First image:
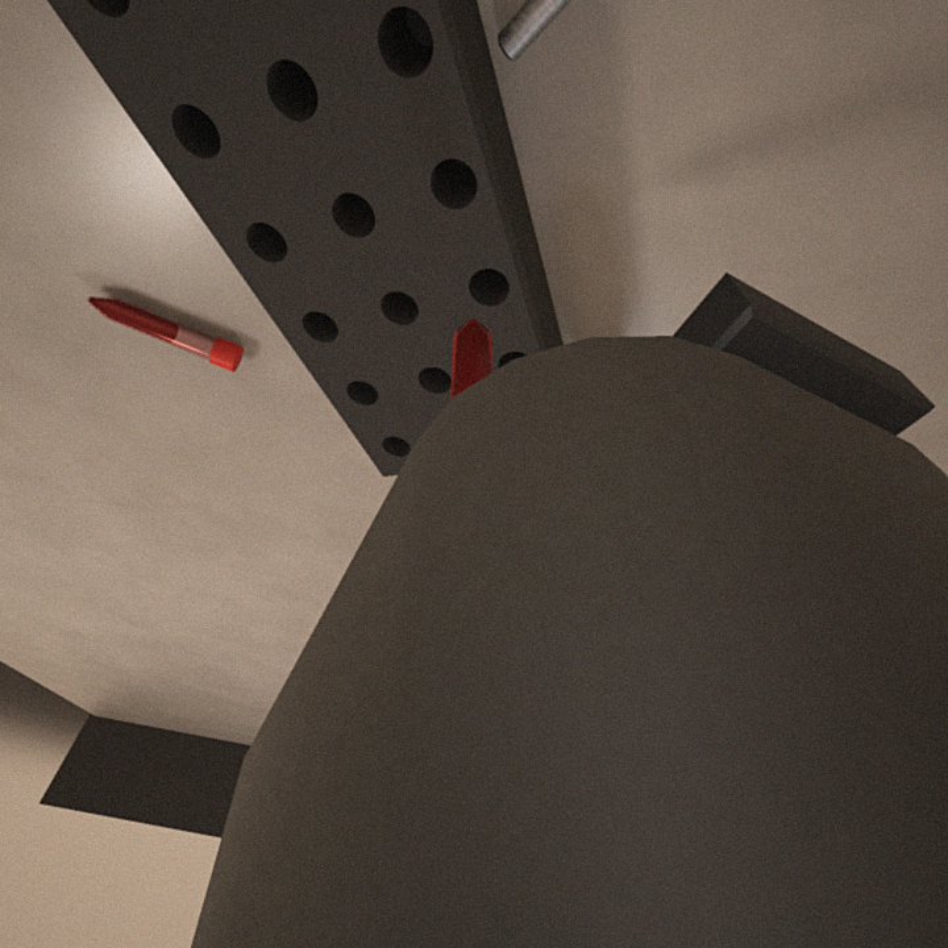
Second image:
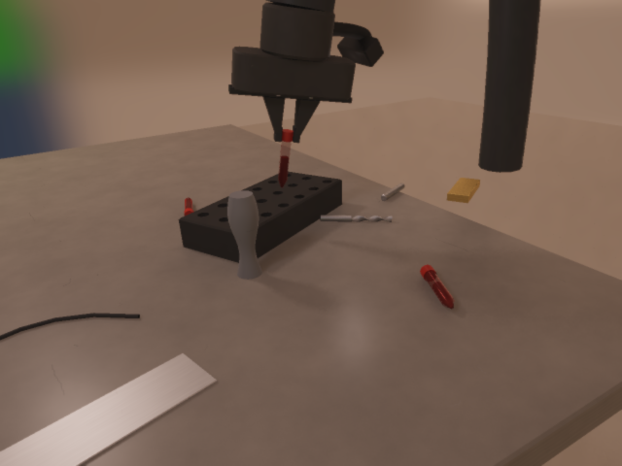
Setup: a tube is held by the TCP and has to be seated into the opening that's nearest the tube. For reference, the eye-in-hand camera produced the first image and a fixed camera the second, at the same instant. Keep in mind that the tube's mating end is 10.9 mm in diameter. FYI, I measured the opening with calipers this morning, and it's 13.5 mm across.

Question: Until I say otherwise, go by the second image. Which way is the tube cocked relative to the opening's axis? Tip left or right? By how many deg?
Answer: Left, 9°
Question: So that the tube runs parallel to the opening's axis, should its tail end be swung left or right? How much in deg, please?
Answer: Left, 9°
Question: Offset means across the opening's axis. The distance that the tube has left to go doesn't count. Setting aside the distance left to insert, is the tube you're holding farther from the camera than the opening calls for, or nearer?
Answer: Farther
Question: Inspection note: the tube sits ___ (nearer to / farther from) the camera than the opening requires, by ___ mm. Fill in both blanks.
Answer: Farther from, 2.5 mm
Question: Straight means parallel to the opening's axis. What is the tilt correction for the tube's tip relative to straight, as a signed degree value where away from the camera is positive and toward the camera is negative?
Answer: -4°
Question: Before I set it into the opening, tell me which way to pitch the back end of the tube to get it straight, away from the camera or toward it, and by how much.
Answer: Away from the camera by 4°
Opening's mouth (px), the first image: (489, 287)
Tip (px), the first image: (472, 322)
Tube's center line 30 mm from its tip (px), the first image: (472, 381)
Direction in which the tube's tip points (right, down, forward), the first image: [0.00, -0.71, 0.70]
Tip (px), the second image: (281, 187)
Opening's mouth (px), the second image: (283, 205)
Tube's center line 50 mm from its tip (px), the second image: (285, 146)
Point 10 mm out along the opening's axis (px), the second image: (283, 197)
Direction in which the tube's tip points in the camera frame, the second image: [-0.12, 0.87, 0.47]
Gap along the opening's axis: 21.0 mm
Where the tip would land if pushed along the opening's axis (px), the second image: (283, 204)
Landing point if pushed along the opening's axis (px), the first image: (481, 284)
